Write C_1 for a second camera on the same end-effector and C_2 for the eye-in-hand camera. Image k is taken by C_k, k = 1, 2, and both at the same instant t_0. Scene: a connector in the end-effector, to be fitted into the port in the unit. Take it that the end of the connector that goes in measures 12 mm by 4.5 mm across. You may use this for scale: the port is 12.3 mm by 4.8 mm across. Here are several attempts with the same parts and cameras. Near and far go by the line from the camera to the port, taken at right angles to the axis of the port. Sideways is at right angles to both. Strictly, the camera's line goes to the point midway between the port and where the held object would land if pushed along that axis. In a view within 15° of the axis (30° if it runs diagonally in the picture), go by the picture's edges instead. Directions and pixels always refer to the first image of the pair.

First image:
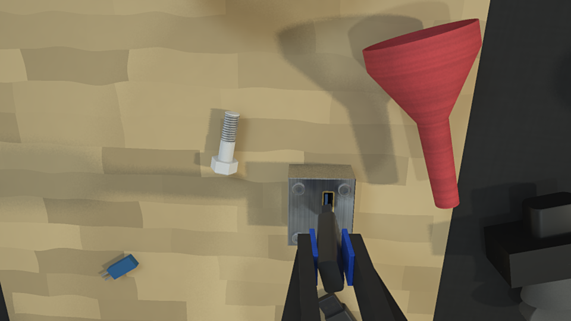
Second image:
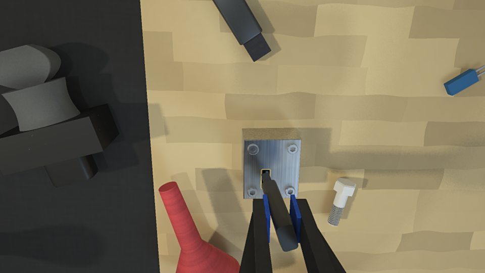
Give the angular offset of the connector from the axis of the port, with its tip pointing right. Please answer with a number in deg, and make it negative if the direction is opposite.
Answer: 3
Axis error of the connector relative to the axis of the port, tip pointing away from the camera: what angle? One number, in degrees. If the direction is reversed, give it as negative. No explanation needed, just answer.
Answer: 1
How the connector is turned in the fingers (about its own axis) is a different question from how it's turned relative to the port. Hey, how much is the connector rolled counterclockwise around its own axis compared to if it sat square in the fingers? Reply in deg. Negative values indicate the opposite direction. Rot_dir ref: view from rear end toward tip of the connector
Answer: 16
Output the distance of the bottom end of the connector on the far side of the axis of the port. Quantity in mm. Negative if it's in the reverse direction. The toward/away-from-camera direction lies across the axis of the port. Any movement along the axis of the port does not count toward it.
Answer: 2.4

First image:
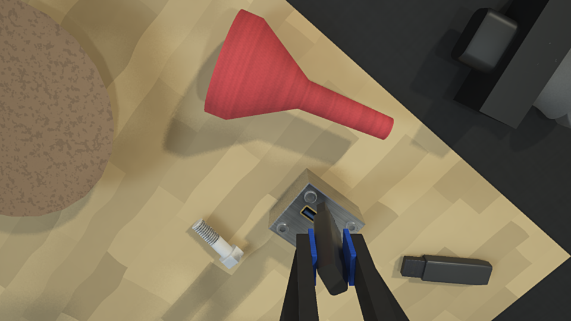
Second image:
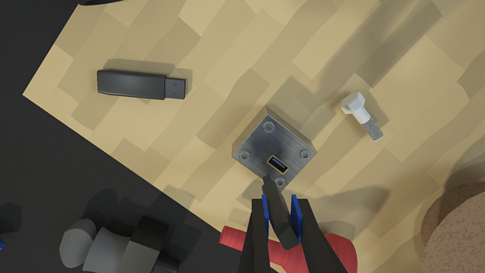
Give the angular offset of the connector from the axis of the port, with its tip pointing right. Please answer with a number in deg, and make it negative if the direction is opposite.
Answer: 3
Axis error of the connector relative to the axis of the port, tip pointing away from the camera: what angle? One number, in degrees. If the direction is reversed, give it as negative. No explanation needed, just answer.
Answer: -1
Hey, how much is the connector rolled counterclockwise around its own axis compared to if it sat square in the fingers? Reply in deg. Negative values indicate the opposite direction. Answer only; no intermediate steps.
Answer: 28
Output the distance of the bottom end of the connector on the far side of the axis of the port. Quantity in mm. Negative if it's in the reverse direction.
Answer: -6.1

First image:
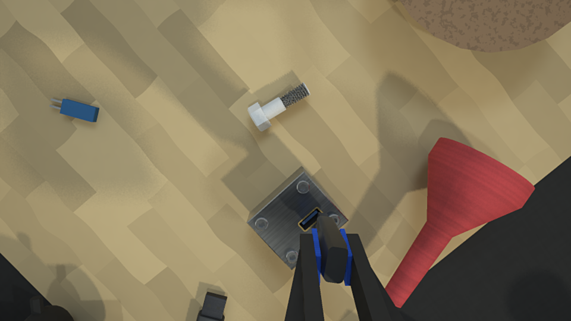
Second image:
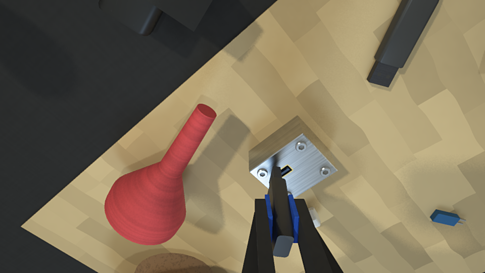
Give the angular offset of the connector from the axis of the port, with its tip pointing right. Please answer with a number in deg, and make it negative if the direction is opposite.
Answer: 0
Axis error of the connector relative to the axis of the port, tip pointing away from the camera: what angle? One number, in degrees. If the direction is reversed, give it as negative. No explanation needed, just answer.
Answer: -1
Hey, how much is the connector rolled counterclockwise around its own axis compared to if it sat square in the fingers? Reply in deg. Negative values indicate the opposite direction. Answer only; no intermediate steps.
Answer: -9
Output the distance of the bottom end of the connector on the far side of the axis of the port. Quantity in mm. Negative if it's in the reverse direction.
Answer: 2.9

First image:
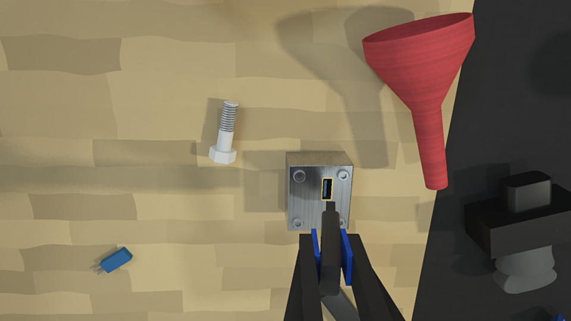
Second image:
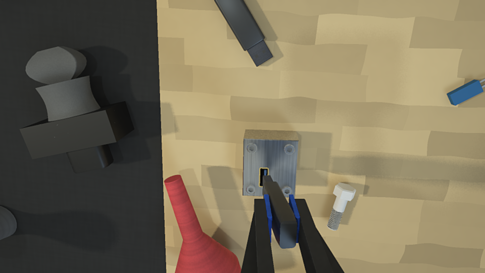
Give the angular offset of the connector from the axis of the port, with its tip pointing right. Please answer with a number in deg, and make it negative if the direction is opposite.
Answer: 10
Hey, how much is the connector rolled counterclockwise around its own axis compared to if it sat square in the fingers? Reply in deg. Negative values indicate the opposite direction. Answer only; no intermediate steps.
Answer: 0
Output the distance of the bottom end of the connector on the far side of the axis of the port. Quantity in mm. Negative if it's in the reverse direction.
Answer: 2.8

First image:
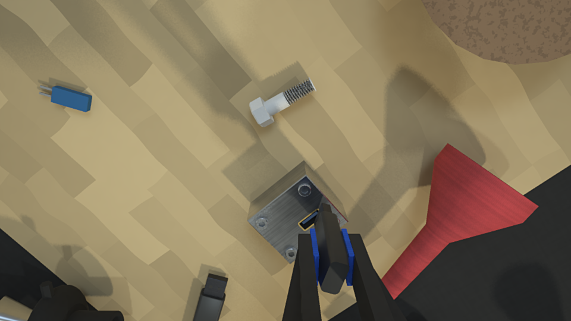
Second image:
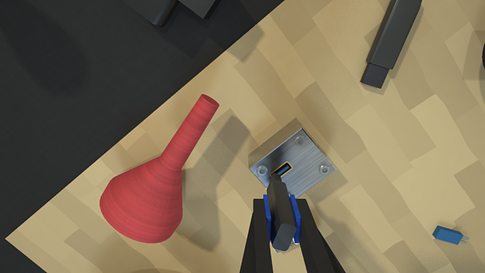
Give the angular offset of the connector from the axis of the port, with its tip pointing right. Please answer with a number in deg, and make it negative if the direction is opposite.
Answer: 0
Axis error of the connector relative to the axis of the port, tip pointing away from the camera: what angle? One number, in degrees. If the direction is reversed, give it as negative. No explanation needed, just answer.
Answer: 0
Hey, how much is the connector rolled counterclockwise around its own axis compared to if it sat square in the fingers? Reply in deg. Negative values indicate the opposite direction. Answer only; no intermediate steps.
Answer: -18
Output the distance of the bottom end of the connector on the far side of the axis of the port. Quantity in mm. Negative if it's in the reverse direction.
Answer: -4.4
